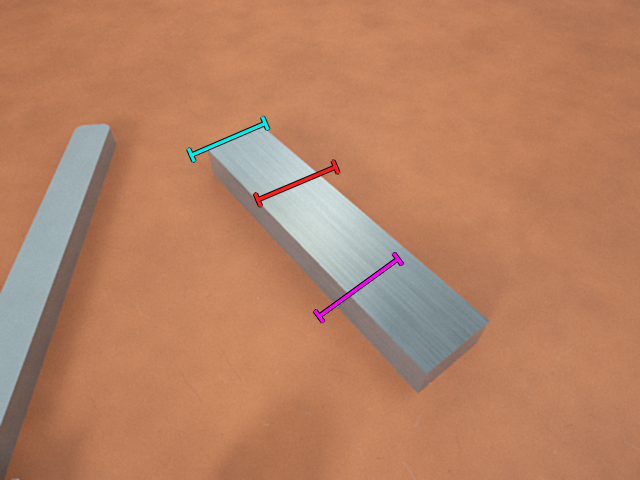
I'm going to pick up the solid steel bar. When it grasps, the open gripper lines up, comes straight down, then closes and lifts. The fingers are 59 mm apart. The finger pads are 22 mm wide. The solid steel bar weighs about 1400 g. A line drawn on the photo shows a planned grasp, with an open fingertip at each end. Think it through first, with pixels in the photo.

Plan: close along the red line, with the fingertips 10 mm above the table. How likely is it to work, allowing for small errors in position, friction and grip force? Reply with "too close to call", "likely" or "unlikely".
Open fingertips: (257, 199) and (335, 167)
Way in: a finger hits the solid steel bar at (264, 198).
Answer: unlikely
